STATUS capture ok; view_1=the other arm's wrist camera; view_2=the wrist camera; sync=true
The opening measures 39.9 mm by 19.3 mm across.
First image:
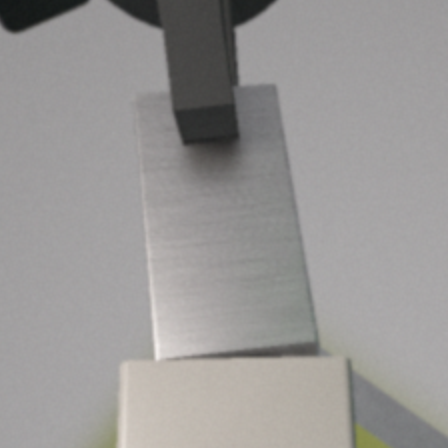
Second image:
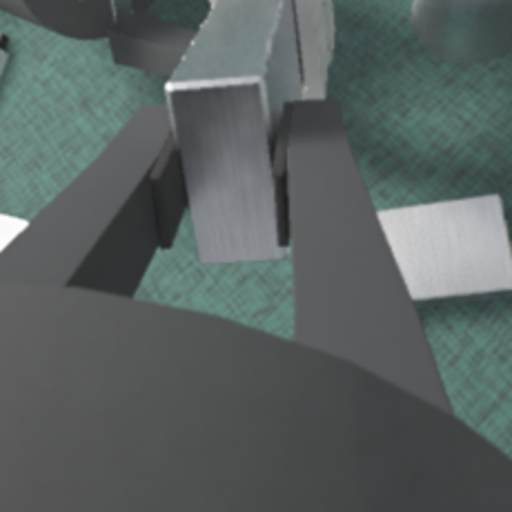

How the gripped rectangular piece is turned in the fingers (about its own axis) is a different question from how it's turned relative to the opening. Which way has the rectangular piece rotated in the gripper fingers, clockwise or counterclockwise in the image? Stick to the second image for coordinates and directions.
Counterclockwise

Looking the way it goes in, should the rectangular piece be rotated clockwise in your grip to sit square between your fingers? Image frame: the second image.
Yes

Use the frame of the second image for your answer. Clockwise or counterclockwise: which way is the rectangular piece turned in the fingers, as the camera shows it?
counterclockwise

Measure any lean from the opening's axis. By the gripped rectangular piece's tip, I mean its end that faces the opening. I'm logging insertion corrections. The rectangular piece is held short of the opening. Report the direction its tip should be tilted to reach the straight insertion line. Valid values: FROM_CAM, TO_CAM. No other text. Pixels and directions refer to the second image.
TO_CAM

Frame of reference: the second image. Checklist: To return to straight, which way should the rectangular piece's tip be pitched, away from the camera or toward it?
The tip should be pitched 6.5° toward the camera.
